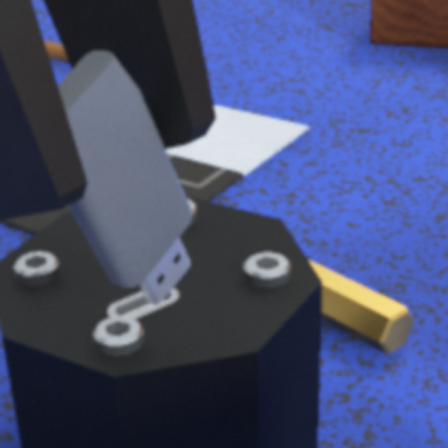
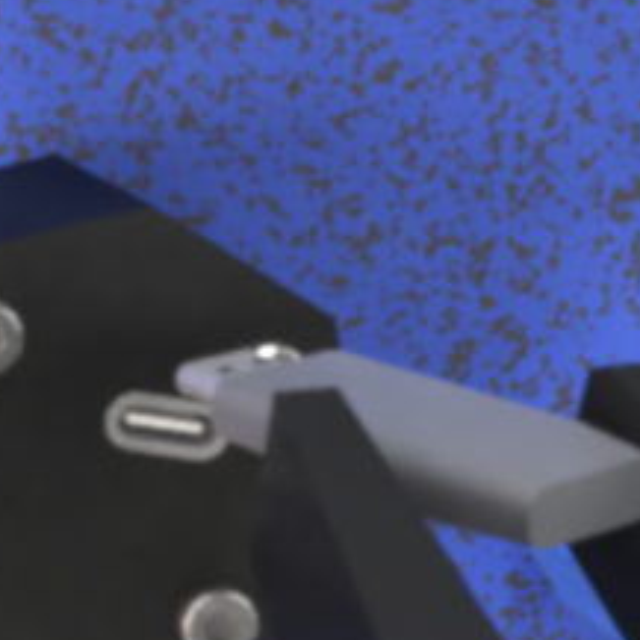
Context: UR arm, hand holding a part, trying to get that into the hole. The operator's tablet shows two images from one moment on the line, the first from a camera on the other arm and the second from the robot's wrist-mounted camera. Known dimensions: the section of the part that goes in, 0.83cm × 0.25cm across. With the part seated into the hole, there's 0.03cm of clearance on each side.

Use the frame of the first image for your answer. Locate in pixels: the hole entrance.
[143, 303]

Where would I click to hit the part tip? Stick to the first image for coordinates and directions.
[169, 282]

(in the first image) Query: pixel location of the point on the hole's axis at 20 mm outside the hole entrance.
[132, 174]

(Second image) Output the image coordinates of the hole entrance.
[167, 426]

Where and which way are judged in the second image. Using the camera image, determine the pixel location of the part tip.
[214, 370]

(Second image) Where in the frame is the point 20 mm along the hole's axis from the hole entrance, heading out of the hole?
[257, 508]

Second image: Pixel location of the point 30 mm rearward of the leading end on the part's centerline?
[538, 482]

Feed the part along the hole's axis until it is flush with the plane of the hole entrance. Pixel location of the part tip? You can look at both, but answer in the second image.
[185, 348]

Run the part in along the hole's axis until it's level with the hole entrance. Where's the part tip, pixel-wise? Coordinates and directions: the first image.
[172, 325]

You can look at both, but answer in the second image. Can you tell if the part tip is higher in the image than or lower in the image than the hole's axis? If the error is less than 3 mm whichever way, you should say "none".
higher

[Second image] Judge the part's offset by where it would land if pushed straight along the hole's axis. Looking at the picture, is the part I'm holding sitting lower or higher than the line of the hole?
higher

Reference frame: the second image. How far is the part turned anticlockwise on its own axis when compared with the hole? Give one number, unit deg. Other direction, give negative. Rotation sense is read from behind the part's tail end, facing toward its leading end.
15

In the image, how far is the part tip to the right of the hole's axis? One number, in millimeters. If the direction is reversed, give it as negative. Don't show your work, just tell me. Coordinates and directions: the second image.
1.2

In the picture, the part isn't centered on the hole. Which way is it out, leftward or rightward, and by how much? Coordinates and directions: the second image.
Rightward, 1.2 mm

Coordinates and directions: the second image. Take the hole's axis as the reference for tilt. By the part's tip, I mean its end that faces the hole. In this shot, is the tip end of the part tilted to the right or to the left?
It's tilted to the left.

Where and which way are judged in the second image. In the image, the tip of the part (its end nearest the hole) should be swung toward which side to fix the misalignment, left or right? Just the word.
right

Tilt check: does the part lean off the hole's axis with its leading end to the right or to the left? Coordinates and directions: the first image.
right

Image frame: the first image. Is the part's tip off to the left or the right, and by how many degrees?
The right, 16°
